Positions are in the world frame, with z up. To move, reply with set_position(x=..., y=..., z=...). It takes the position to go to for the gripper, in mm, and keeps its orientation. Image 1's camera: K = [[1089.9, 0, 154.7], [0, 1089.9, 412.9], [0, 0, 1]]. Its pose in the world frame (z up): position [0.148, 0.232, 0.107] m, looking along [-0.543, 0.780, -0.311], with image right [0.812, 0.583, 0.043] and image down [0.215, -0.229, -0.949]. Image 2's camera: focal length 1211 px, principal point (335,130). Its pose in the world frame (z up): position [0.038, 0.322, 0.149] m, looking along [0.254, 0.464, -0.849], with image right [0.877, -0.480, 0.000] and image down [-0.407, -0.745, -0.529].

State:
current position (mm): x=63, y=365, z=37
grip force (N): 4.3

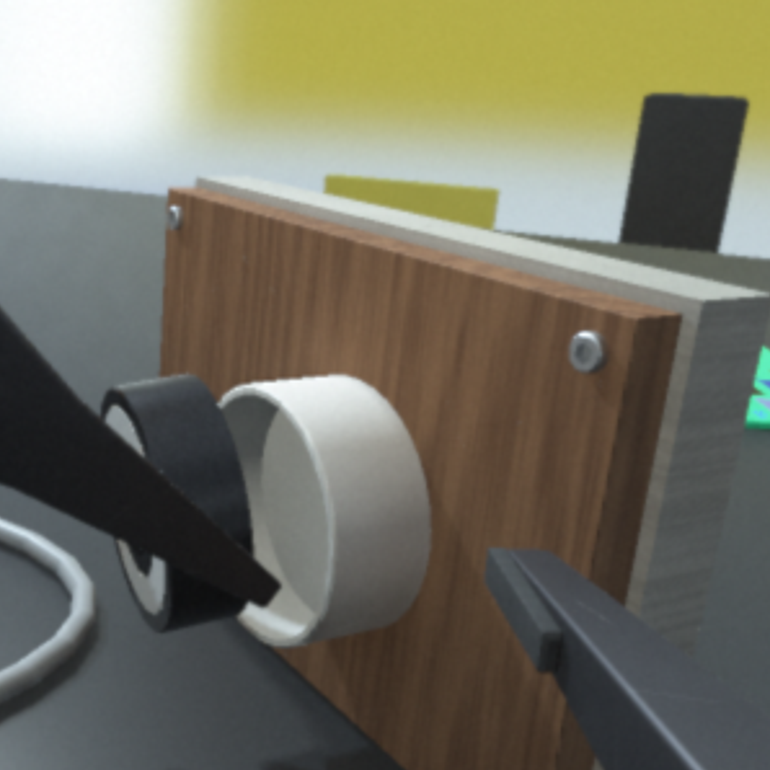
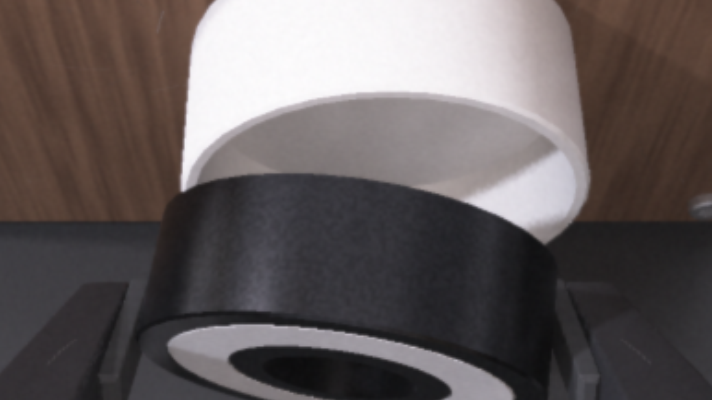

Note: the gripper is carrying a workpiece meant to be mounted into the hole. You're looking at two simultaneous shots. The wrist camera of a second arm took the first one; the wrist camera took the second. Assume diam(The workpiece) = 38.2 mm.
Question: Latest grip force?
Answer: 4.3 N
